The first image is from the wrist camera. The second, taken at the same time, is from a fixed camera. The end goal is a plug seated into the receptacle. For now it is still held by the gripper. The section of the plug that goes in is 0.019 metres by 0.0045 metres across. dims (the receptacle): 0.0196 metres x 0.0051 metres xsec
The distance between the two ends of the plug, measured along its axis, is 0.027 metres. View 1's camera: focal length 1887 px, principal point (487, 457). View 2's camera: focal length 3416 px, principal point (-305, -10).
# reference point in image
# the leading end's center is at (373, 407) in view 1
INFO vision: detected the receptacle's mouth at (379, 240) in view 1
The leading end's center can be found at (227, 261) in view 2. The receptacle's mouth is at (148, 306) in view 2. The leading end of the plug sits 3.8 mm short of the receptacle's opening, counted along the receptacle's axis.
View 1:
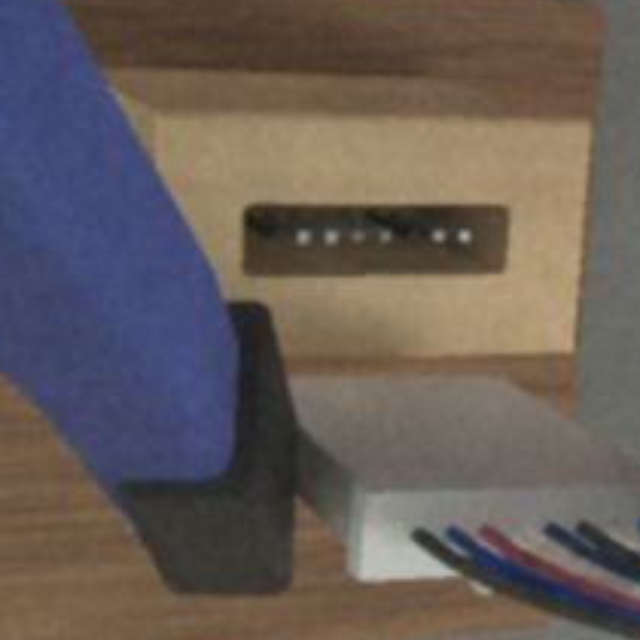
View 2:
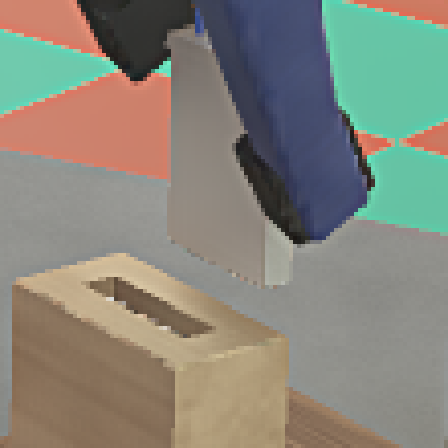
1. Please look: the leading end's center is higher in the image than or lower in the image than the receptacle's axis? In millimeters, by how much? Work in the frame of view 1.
lower, 10.8 mm
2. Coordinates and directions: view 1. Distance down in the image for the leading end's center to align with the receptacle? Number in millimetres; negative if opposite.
-10.8
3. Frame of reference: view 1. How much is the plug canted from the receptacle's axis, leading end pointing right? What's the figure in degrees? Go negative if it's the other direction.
0
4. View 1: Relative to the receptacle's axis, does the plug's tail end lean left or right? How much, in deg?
0°
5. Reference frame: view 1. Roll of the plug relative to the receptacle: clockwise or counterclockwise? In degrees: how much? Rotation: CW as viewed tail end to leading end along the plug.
clockwise, 2°
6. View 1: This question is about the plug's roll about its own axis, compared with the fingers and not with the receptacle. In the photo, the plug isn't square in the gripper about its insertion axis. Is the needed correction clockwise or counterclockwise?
Counterclockwise
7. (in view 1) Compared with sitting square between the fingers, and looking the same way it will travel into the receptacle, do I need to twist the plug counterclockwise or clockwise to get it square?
counterclockwise
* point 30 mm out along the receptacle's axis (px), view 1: (562, 337)
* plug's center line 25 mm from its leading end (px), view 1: (520, 520)
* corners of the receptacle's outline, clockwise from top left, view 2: (81, 284), (115, 275), (217, 329), (183, 339)
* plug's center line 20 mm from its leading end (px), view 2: (233, 104)
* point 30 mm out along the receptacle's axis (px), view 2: (156, 69)
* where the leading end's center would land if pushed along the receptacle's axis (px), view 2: (226, 290)
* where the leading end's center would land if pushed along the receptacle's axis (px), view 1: (355, 393)
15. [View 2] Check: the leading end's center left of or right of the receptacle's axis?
right
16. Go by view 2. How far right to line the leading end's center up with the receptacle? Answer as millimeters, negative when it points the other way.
-9.2
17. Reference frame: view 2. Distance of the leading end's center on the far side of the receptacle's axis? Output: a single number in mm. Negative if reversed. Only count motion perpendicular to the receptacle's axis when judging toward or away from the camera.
6.1
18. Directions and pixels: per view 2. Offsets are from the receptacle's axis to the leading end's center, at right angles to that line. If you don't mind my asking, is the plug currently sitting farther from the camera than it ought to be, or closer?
farther
